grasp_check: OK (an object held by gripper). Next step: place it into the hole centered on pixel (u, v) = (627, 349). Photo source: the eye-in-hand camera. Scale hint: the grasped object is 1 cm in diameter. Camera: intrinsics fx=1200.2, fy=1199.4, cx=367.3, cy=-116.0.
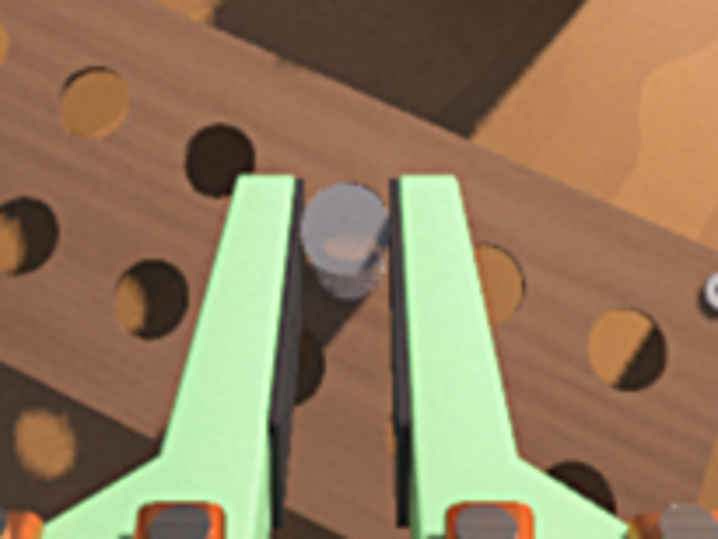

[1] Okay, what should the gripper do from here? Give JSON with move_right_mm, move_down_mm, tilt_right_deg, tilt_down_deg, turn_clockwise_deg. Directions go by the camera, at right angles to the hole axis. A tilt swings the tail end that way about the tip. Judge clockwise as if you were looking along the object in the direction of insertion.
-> {"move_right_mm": 40.2, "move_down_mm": 11.8, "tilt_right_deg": -1, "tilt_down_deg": 0, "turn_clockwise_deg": 0}

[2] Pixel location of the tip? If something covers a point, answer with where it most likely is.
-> (351, 264)

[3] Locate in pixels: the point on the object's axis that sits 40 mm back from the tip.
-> (346, 236)

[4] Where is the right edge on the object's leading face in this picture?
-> (381, 264)

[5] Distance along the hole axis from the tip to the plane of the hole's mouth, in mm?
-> Can't tell exactly from nearly end-on: about 0 to 14 mm. A look from the side would settle it.

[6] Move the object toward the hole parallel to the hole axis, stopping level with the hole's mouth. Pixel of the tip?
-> (351, 264)
